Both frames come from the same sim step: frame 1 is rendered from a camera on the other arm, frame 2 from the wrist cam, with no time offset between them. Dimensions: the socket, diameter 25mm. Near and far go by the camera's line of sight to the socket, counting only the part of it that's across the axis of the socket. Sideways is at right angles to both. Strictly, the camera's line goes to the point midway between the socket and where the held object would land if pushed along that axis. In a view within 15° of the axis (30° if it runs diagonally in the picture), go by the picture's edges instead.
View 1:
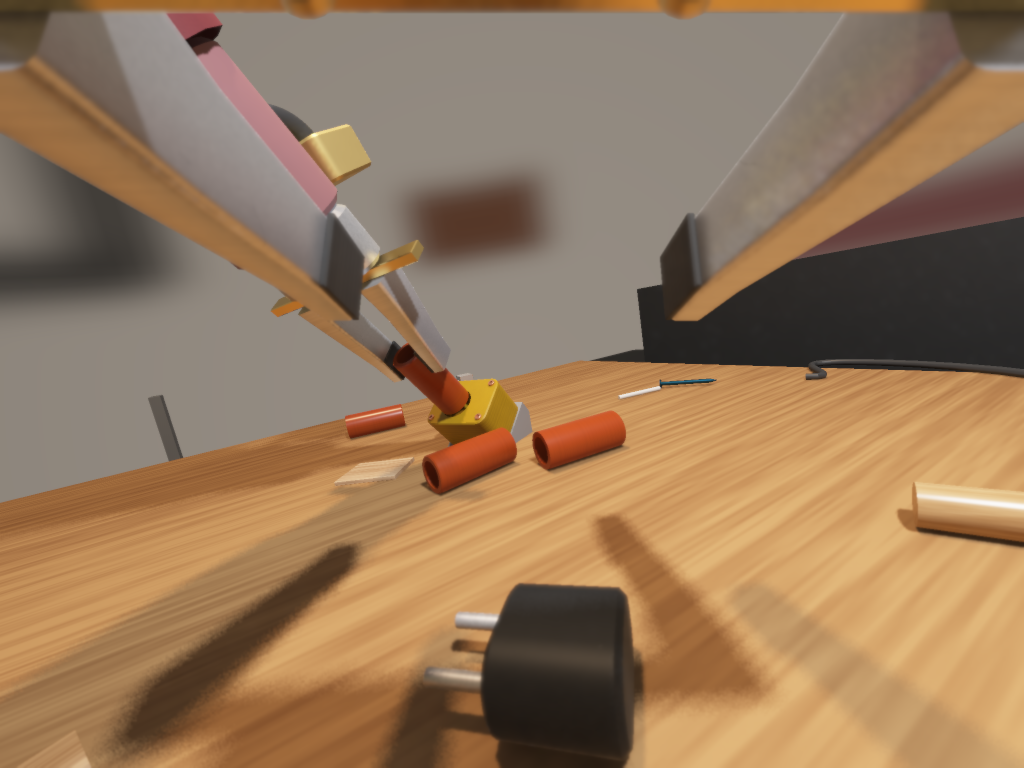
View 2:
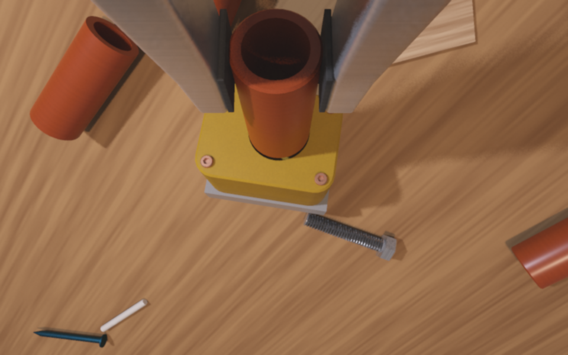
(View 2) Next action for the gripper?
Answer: It's lined up and straight, so push it straight in.
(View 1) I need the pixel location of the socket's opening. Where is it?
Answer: [456, 403]
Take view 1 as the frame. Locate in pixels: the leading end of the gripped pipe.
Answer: [454, 401]
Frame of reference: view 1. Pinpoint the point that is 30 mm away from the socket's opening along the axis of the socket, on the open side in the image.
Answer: [433, 379]
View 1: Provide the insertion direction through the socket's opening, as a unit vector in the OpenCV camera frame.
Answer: [0.45, 0.59, 0.67]
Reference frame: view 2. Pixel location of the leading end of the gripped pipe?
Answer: [278, 128]
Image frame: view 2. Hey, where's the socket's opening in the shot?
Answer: [278, 131]
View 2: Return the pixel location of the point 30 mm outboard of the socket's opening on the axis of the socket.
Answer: [277, 100]
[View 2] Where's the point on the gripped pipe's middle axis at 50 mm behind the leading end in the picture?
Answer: [276, 63]
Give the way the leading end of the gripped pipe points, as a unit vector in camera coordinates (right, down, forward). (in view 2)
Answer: [0.00, 0.24, 0.97]
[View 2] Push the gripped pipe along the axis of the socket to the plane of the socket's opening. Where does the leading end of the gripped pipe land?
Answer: [278, 130]
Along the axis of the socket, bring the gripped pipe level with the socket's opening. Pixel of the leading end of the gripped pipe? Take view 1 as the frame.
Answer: [456, 403]
